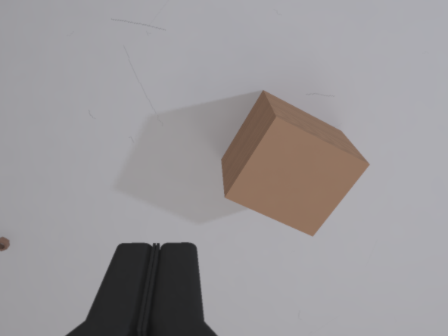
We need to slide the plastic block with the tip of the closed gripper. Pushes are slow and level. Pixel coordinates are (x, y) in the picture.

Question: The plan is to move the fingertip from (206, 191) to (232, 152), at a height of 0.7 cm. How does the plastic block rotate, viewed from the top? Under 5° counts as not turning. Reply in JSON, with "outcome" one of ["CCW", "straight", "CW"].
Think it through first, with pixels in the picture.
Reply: In the picture, it goes mostly up.
The center of mass is at (287, 161). Projected to the push's height, it's at (282, 149).
The push's line passes left of the center of mass.
Pushing up, left of the center of mass, turns it clockwise.
Answer: {"outcome": "CW"}
